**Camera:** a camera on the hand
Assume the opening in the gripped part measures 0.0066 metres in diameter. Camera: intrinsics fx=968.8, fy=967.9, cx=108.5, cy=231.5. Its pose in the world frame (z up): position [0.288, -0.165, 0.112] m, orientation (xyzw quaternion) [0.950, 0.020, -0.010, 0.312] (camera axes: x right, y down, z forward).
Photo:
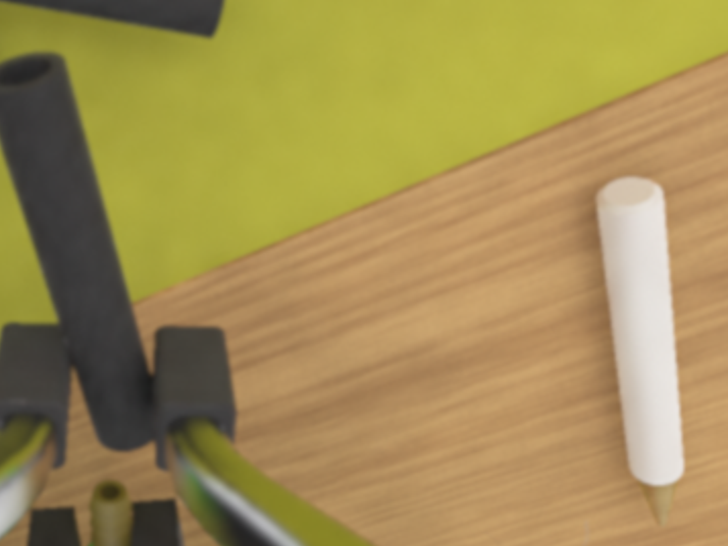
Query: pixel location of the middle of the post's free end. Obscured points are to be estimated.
(109, 492)

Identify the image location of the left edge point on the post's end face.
(92, 492)

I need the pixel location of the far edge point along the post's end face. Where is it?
(109, 479)

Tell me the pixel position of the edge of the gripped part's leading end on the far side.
(128, 403)

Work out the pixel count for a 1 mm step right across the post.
7.0

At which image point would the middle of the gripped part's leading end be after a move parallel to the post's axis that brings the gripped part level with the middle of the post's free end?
(130, 483)

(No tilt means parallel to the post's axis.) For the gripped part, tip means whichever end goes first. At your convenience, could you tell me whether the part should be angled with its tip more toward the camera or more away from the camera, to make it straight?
Toward

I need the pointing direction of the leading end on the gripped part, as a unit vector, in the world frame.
[0.26, -0.97, 0.04]

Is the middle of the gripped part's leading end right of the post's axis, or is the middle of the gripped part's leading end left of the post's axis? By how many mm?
3 mm right

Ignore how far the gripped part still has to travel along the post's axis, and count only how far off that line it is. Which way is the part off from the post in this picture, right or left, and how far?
Right, 3 mm

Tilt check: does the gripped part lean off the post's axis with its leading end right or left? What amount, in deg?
11° right

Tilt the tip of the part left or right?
Left

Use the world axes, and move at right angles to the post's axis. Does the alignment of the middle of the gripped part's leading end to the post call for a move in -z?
No

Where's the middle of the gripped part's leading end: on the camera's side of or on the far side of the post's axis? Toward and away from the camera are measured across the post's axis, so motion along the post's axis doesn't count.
Far side

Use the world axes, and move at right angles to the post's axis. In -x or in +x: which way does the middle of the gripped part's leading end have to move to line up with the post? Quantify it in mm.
3 mm -x

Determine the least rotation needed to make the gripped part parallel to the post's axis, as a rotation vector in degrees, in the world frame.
[-4, -1, -11]
